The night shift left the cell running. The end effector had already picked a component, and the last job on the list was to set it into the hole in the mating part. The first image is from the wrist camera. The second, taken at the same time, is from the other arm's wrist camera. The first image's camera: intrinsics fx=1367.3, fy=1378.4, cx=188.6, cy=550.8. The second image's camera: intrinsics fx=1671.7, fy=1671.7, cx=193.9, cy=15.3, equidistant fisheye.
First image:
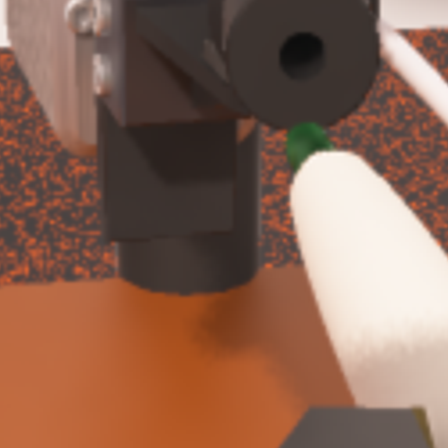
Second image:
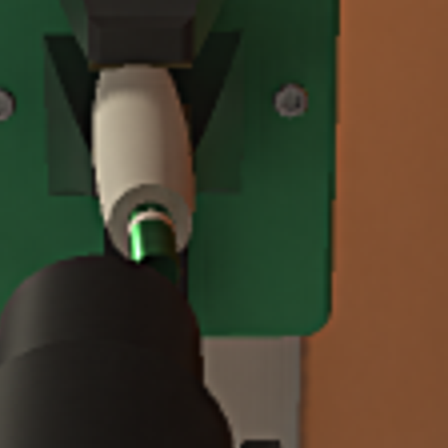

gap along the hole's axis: 10.9 mm
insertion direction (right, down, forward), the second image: [0.03, 0.28, -0.96]
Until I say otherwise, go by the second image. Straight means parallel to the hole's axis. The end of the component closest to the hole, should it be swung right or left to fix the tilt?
It should be swung left.
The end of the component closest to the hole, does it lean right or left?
It leans right.
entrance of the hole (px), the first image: (302, 56)
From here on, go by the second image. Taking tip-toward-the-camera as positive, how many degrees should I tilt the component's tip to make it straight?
-6 degrees
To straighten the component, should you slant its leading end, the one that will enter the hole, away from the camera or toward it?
away
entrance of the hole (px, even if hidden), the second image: (98, 345)
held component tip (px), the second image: (155, 274)
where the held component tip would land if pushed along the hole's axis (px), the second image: (157, 342)
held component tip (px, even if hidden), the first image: (305, 143)
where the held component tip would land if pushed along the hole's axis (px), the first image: (298, 101)
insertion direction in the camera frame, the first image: [0.01, -0.58, 0.81]
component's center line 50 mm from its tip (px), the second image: (138, 117)
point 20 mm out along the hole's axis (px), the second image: (104, 227)
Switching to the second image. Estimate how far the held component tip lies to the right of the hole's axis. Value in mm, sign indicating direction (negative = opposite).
3.9
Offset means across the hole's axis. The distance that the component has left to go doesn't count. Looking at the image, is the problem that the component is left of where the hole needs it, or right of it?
It's right of it.
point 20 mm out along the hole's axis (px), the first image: (317, 133)
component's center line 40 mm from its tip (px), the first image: (418, 353)
